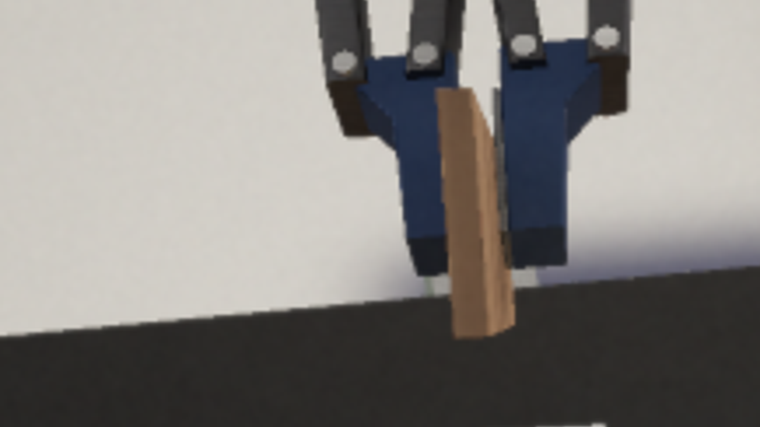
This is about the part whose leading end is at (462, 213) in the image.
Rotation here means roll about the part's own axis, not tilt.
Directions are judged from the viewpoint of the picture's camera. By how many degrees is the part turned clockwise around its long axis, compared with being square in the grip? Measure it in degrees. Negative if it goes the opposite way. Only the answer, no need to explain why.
1

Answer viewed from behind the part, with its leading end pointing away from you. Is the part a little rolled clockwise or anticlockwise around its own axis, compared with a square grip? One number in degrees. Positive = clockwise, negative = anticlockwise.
-1

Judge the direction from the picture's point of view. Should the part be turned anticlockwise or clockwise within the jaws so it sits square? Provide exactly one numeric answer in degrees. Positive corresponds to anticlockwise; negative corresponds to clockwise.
1
